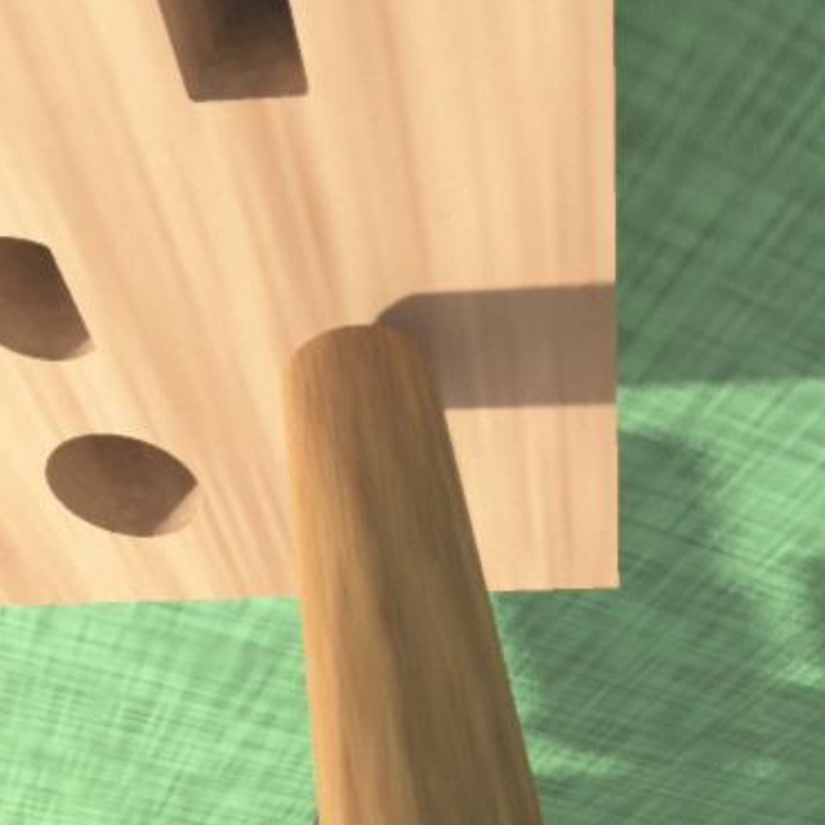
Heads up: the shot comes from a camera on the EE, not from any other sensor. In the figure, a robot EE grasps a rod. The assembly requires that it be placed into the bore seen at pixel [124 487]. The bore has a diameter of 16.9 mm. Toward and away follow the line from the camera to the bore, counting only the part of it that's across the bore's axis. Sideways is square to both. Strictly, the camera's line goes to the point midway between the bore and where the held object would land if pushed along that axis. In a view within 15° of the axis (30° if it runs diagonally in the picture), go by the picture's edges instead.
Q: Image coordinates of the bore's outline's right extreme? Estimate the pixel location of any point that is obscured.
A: (201, 507)

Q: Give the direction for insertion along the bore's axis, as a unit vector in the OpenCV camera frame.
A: [0.02, -0.75, 0.67]

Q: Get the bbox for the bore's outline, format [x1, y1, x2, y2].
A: [45, 433, 202, 536]

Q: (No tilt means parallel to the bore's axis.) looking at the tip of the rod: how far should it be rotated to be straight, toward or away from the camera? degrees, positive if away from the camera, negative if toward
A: -6°

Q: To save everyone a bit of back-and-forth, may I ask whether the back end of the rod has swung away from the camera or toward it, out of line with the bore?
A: Toward

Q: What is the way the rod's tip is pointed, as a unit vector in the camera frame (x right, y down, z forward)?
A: [-0.21, -0.71, 0.67]

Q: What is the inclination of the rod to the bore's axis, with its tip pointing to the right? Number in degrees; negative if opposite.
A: -11

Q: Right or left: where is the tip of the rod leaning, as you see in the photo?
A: left

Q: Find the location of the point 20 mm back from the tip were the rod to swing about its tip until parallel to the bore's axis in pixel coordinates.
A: (329, 541)

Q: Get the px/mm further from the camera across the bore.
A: 5.7

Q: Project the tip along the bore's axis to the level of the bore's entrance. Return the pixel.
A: (362, 357)

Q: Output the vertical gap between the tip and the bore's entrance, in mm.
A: 3.3

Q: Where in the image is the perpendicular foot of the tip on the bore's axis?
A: (116, 510)

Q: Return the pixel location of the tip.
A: (357, 380)

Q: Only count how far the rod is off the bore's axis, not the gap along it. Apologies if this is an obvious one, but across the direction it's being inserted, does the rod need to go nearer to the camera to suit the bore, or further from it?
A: further
